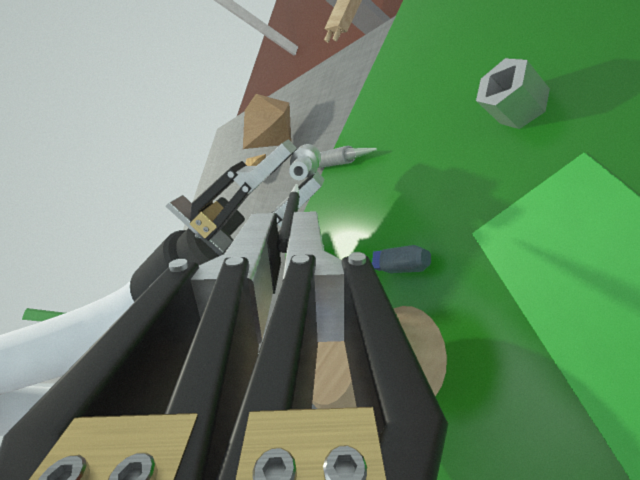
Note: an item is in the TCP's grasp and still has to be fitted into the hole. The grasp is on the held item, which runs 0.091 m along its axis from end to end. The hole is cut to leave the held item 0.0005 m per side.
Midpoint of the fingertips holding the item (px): [286, 238]
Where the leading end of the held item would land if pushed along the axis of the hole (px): [298, 181]
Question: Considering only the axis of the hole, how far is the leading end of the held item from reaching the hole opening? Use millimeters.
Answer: Hard to tell from nearly end-on: about 0 to 22 mm. A look from the side would help.
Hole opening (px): [298, 171]
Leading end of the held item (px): [296, 184]
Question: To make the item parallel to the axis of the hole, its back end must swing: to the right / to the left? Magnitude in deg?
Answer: 5° left
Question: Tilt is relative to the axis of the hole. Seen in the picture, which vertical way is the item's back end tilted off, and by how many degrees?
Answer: Down, 2°
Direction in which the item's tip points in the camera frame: [-0.01, -0.43, 0.90]
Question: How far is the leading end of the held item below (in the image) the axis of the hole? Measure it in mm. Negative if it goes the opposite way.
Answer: 7
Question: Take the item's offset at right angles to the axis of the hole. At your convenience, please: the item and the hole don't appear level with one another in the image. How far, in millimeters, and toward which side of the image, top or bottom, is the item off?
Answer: Toward the bottom, 7 mm
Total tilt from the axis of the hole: 6°
